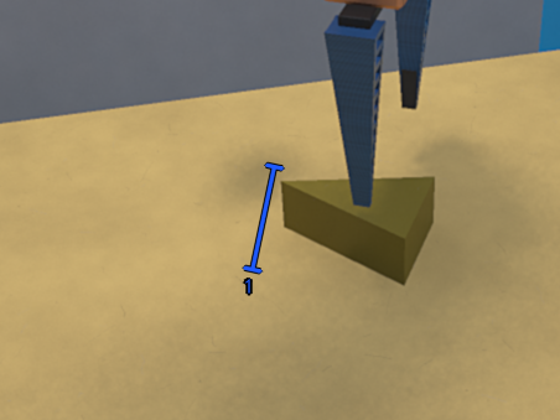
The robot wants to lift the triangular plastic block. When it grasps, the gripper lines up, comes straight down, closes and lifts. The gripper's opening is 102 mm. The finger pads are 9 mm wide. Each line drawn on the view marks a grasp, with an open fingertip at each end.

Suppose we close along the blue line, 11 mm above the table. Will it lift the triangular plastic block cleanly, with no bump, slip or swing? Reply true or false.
false
